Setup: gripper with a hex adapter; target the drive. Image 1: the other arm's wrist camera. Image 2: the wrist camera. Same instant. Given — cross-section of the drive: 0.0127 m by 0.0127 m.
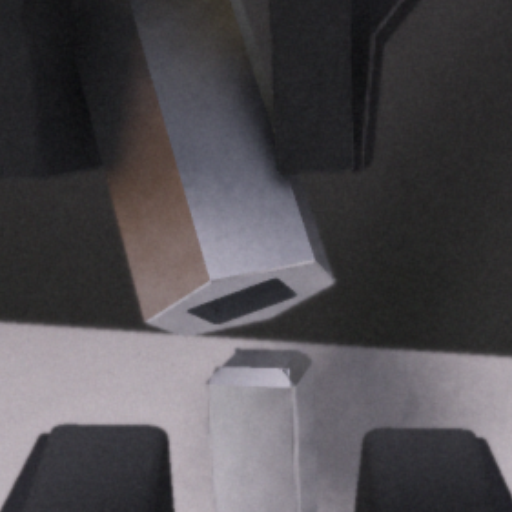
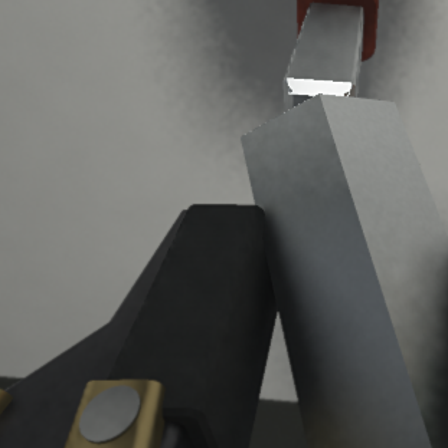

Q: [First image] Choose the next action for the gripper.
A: Swing the hex adapter's back end 13° to the right and 28° toward the viewer, pivoting on its leading end. Turn it 3° clockwise, as seen from its back end. Move the hex adapter 1.8 mm to the right and 0.8 mm away from the viewer. Then push it straight on.
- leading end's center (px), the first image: (244, 302)
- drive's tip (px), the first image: (260, 358)
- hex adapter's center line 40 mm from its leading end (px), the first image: (170, 55)
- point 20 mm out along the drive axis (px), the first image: (253, 216)
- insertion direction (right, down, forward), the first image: [0.03, 0.97, 0.22]
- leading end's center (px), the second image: (321, 139)
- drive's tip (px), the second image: (318, 116)
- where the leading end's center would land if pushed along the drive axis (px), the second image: (326, 110)
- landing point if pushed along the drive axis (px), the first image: (247, 360)

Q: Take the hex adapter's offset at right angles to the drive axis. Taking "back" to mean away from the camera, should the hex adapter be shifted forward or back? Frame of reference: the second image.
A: back

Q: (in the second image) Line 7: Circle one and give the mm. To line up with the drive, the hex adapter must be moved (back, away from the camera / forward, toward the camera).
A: Back, away from the camera, 1.5 mm
